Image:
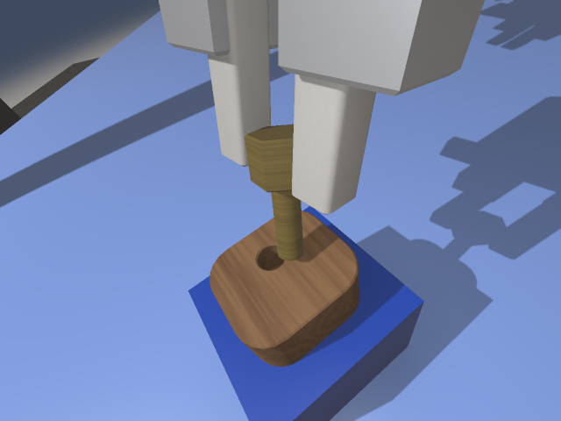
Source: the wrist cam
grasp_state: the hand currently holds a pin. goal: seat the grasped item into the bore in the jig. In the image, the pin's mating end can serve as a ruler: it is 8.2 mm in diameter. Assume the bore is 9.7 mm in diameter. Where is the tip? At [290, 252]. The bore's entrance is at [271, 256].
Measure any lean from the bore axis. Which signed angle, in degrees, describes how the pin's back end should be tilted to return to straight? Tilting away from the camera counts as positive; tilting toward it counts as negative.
-16°
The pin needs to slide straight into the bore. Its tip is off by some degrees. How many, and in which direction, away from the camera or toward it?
16 degrees, toward the camera.
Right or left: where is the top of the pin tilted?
right
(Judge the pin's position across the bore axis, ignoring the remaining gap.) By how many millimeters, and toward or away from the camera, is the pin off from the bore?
4.0 mm toward the camera.
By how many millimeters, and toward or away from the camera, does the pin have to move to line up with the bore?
4.0 mm away from the camera.
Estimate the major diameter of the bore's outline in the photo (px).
29
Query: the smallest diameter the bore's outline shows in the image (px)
24
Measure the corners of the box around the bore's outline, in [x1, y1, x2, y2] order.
[257, 244, 285, 269]
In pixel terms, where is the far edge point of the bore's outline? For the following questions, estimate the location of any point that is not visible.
[266, 245]
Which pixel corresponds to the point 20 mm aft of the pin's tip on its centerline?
[286, 195]
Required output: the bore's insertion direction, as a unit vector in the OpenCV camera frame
[0.23, 0.64, 0.73]
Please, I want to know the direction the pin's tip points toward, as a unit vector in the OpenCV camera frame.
[0.08, 0.87, 0.48]
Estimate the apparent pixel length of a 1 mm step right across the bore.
3.0
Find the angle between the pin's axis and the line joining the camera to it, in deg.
53
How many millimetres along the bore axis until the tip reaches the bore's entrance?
3.3 mm
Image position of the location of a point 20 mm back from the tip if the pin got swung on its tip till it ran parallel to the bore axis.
[275, 212]
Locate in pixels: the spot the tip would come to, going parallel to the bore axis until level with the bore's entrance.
[292, 258]
